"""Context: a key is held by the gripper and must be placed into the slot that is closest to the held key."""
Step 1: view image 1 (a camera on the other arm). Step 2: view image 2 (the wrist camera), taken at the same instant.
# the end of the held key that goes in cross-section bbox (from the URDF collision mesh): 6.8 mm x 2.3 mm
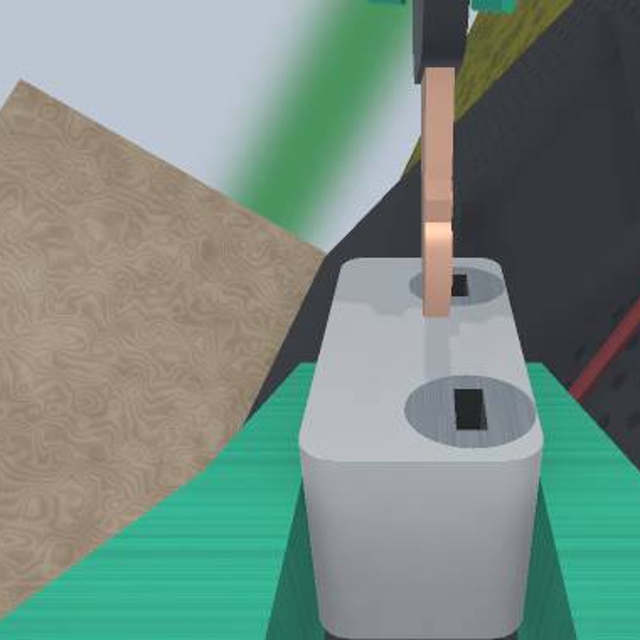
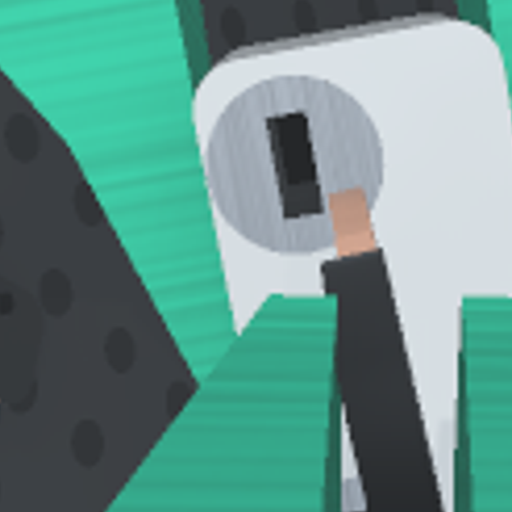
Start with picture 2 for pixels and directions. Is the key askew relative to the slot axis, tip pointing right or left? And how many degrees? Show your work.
Tip at [350, 209]
30 mm back along its center line: [397, 456]
If it were straight, that would be at [366, 288]
The difference has a component of 32.0 px right
At about 19.55 px/mm, that's 32.0 / 19.55 = 1.6 mm
Its tail end leans asin(1.6 / 30) = 3° that way, so its tip points left
Answer: Left, 3°
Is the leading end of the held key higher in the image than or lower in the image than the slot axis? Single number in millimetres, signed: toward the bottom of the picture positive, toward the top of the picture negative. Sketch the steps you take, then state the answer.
Tip at [350, 209], slot at [295, 165]
Gap along the axis ≈ 8.7 mm
Pushed straight in, it lands at [347, 193]
Its miss has a component of 28.4 px toward the bottom of the picture
Scale that way ≈ 13.98 px/mm
Offset = 28.4 / 13.98 = 2.0 mm
Answer: +2.0
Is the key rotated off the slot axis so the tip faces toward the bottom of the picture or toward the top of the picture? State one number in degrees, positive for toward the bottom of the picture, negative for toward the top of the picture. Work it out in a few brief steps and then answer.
Tip at [350, 209]
30 mm back along its center line: [397, 456]
If it were straight, that would be at [366, 288]
The difference has a component of 174.1 px toward the bottom of the picture
At about 19.23 px/mm, that's 174.1 / 19.23 = 9.1 mm
Its tail end leans asin(9.1 / 30) = 18° that way, so its tip points toward the top of the picture
Answer: -18
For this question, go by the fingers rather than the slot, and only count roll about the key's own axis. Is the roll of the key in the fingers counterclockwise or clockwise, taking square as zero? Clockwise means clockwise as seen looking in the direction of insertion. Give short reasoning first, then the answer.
Across its tip, its midline runs from [333, 213] to [367, 205]
Square in the fingers, that would run from [333, 210] to [368, 208]
So it's rolled about 12° counterclockwise
Answer: Counterclockwise
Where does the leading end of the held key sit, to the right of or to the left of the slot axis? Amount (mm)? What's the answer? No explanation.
Right, 3.8 mm
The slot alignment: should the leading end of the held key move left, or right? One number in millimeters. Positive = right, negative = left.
-3.8
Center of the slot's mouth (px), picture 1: [470, 409]
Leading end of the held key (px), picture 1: [436, 315]
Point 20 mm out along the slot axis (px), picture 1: [479, 204]
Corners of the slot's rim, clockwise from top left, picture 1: [453, 389], [482, 389], [488, 431], [456, 431]
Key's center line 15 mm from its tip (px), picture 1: [436, 145]
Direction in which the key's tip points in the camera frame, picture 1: [0.00, 0.96, 0.26]
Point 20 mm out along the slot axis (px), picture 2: [293, 201]
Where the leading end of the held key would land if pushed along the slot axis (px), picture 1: [435, 394]
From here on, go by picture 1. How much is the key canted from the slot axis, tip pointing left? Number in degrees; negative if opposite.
-1
